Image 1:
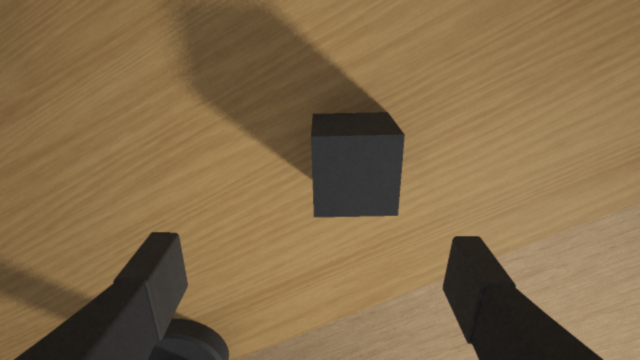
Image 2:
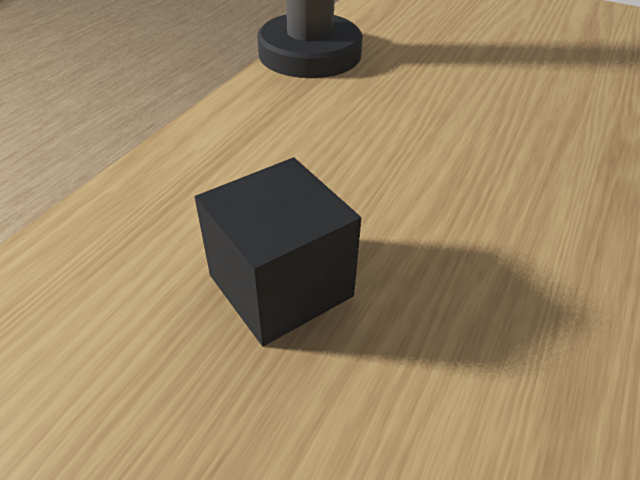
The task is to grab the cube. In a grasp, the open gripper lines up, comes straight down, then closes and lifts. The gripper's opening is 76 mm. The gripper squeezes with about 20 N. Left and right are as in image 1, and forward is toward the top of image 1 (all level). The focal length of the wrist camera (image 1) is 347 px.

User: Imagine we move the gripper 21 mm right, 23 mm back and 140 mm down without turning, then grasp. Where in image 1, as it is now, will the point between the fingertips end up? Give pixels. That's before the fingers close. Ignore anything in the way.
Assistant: (348, 160)

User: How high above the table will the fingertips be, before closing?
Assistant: 23 mm

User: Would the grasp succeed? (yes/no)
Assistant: yes

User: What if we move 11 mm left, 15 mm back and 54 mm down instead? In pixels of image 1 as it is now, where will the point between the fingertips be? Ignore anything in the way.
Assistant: (291, 213)
